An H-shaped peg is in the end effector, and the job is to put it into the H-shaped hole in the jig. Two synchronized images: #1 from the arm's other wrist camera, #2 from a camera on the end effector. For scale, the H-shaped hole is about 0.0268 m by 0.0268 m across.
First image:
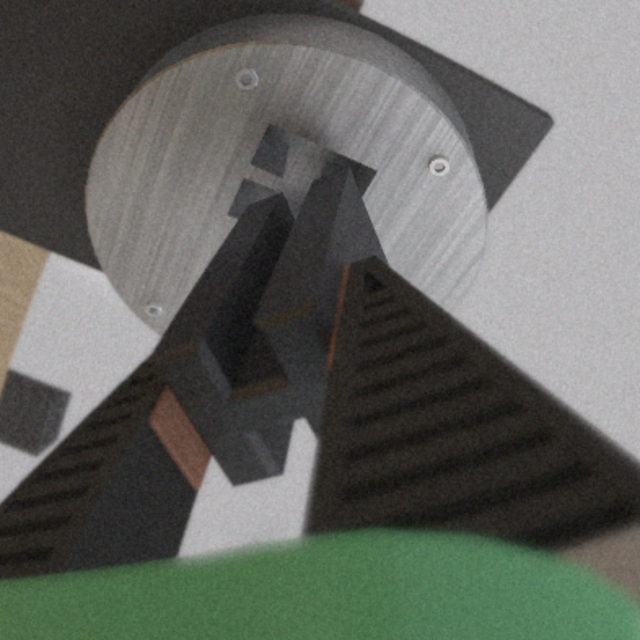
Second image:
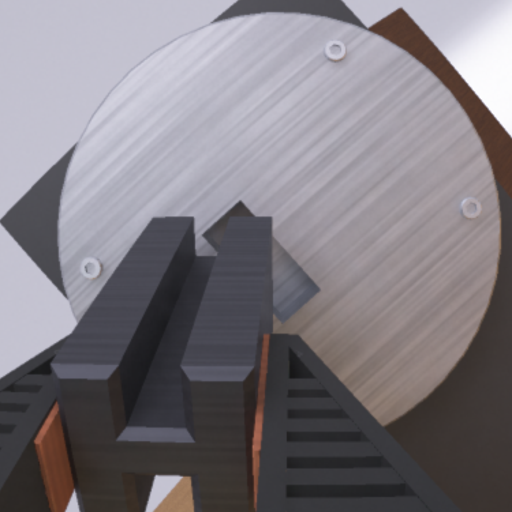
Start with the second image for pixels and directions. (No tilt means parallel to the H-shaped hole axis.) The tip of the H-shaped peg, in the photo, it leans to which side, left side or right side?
right

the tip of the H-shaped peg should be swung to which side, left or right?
left

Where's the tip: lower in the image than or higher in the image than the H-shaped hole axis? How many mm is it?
4.4 mm higher

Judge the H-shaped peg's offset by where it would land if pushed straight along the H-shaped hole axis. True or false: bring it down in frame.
True

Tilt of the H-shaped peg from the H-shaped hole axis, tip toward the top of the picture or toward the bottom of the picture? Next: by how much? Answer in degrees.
15 deg up

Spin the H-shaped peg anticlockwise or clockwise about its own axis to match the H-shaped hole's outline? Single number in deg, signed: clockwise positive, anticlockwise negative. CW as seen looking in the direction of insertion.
-41

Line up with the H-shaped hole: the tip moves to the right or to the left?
right

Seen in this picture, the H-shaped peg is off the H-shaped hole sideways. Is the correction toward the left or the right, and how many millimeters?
Toward the right, 3.8 mm
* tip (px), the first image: (319, 233)
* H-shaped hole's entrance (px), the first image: (300, 193)
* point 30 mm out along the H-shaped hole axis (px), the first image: (287, 274)
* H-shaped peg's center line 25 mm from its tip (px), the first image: (304, 280)
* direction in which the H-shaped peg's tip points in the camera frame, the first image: [-0.02, -0.39, 0.92]
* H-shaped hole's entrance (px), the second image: (235, 285)
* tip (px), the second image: (214, 270)
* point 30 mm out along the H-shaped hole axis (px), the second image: (230, 304)
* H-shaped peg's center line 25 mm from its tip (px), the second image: (198, 321)
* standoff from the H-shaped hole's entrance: 12.3 mm
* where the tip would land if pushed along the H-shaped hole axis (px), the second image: (218, 265)
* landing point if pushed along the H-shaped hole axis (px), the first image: (322, 202)

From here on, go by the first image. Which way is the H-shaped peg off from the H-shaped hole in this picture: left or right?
right

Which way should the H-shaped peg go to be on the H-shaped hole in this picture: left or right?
left
